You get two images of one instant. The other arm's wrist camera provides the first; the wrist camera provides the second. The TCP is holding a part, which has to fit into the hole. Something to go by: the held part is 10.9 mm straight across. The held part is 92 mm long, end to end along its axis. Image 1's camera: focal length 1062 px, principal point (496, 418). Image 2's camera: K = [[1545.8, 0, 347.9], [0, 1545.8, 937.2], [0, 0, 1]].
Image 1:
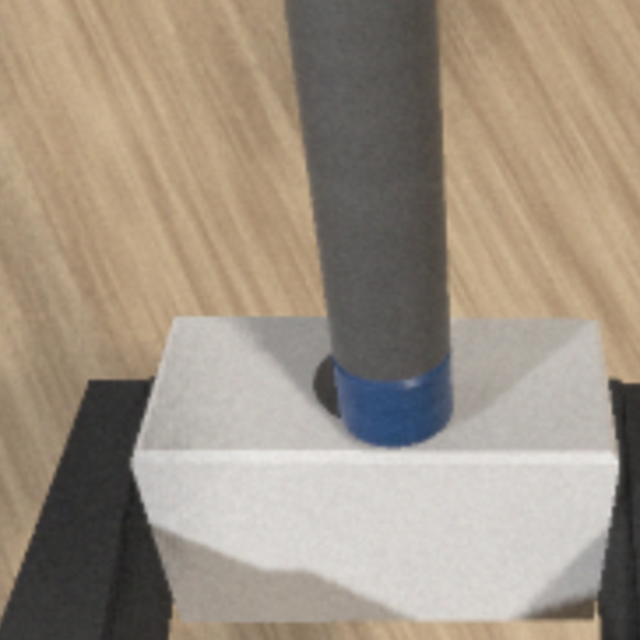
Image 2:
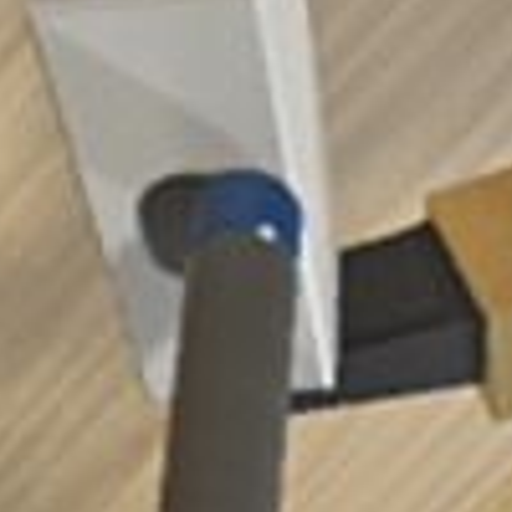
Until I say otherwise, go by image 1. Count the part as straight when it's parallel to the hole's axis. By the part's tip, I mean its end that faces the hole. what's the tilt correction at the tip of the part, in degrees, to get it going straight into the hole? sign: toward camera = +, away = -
-2°

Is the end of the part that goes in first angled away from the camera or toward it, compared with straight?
toward

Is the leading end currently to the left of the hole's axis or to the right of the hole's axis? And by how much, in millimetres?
1.8 mm right

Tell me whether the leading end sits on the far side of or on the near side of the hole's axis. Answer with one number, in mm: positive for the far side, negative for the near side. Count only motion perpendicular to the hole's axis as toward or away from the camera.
-5.9

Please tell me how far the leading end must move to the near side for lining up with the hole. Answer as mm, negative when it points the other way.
-5.9

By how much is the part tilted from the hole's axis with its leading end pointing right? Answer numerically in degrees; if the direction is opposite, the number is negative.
2

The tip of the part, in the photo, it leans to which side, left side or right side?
right
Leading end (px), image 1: (397, 415)
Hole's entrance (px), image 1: (377, 380)
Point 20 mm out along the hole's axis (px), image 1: (366, 213)
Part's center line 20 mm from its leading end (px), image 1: (382, 242)
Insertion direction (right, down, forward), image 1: [-0.03, 0.71, 0.71]
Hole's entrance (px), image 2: (197, 229)
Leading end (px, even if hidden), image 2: (249, 208)
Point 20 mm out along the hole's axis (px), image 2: (183, 376)
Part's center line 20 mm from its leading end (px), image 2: (234, 363)
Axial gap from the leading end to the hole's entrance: 0.6 mm
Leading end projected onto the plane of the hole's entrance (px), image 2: (249, 204)
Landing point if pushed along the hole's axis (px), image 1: (398, 420)

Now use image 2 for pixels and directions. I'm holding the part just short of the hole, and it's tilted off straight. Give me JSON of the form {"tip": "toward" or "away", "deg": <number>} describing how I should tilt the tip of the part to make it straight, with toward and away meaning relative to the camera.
{"tip": "away", "deg": 2}

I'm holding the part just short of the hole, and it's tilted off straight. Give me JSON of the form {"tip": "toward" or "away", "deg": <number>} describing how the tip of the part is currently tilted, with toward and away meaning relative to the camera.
{"tip": "toward", "deg": 2}
